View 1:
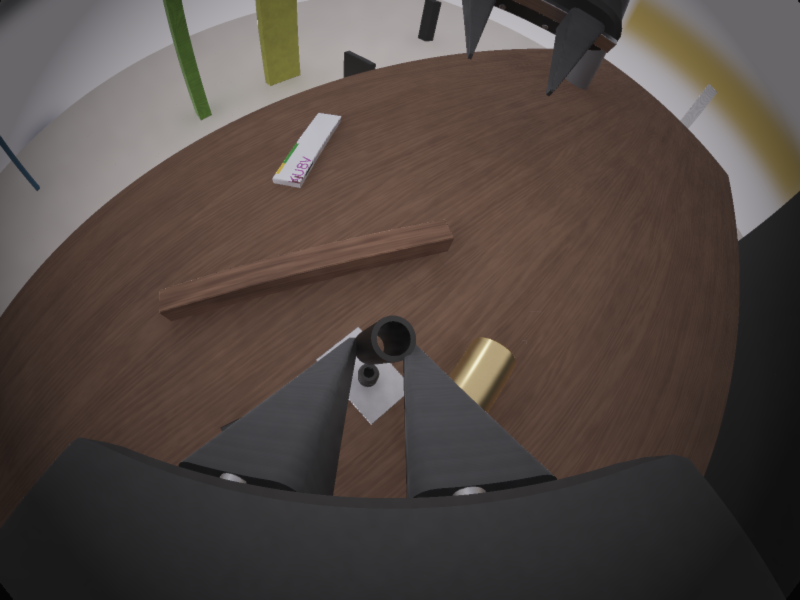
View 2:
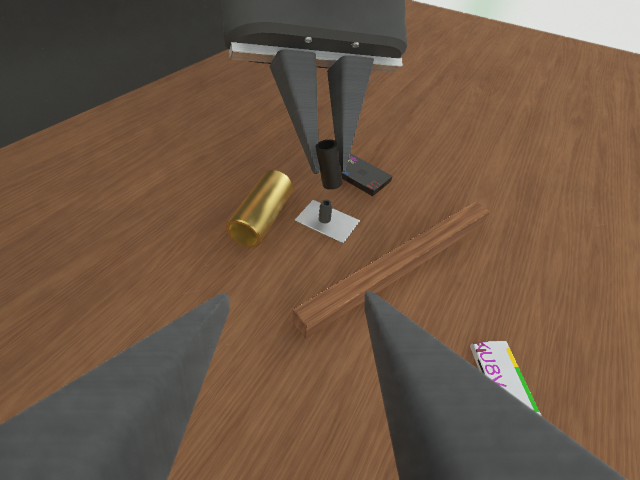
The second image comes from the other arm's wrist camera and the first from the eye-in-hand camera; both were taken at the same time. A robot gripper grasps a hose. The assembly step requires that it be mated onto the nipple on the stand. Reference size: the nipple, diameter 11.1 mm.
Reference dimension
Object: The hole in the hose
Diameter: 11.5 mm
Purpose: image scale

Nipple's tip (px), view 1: (368, 372)
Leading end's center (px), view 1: (370, 347)
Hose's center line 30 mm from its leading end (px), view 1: (391, 339)
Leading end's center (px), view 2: (332, 183)
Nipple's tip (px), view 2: (326, 203)
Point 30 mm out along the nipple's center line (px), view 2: (329, 173)
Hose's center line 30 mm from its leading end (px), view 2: (326, 148)
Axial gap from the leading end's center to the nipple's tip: 25.6 mm
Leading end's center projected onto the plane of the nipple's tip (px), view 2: (329, 208)
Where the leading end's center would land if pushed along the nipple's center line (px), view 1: (368, 359)
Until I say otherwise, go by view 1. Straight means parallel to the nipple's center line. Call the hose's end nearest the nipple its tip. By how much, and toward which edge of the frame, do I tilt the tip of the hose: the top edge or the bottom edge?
8° toward the bottom edge
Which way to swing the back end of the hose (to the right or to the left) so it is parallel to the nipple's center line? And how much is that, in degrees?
Left, 11 degrees
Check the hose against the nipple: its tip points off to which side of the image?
Left
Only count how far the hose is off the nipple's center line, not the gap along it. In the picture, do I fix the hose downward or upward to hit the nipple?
Fix it downward in the picture.
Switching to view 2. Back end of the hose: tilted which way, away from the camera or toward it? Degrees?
Away from the camera, 3°
